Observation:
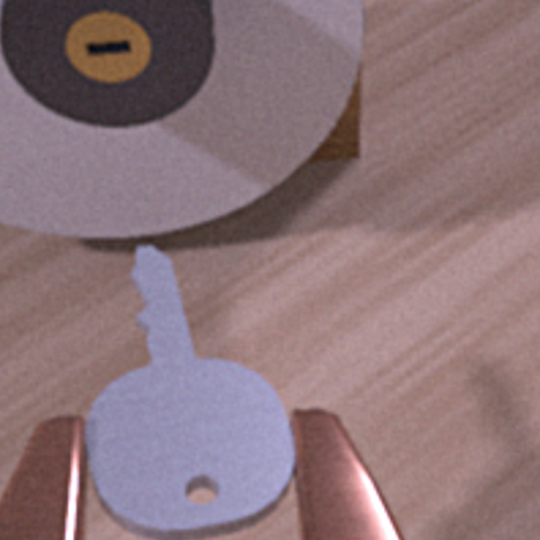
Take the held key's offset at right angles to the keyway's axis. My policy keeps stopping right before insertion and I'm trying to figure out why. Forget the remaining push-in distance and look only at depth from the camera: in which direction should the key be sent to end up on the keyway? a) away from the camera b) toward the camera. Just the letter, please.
b

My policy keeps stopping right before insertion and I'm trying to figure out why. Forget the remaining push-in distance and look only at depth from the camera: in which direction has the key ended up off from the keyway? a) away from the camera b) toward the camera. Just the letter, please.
a

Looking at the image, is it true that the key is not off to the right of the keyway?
No

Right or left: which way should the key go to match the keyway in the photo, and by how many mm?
Left, 5 mm

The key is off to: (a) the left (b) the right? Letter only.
b

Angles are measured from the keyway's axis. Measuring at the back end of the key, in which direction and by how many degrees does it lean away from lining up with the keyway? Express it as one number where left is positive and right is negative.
-9°

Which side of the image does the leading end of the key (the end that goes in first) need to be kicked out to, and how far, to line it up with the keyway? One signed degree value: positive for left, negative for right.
-9°

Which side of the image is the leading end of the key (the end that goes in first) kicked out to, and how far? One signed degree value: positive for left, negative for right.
9°

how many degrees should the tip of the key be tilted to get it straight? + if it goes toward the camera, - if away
+2°
